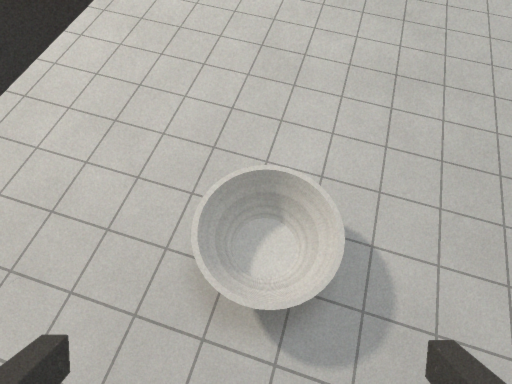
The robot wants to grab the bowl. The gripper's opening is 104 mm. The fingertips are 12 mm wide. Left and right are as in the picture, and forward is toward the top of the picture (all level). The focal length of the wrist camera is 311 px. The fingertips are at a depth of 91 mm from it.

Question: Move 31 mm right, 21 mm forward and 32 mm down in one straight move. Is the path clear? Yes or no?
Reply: Yes

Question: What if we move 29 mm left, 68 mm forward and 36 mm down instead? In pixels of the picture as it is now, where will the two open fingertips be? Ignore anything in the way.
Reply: (85, 199) and (295, 203)

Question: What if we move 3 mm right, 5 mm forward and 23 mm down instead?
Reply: (112, 339) and (398, 343)
